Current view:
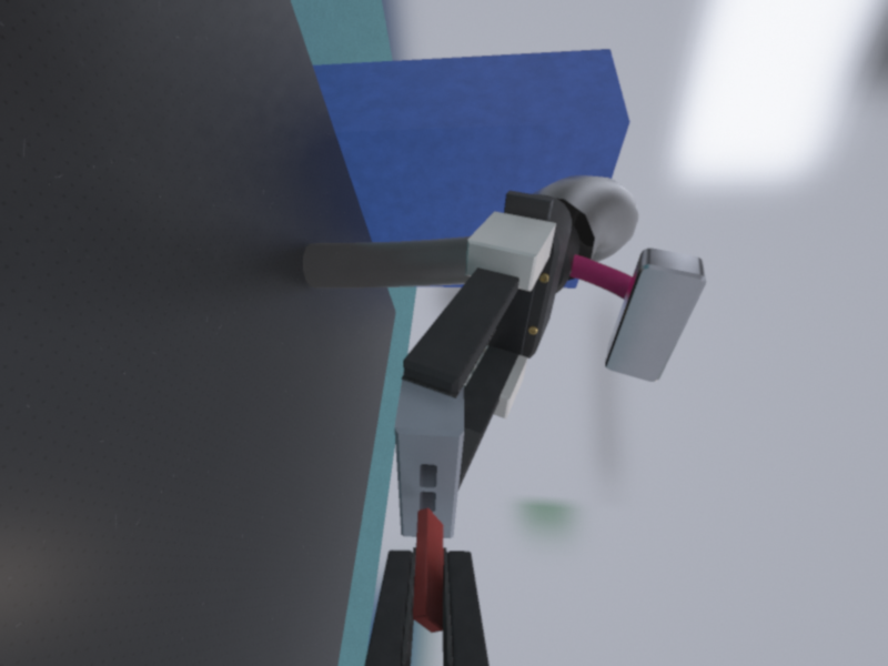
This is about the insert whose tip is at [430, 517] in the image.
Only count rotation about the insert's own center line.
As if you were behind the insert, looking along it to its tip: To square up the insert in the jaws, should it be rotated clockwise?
Yes
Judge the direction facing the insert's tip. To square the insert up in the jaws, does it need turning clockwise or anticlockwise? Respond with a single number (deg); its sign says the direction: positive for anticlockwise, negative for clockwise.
27
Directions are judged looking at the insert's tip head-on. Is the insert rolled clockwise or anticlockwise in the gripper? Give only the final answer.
Clockwise
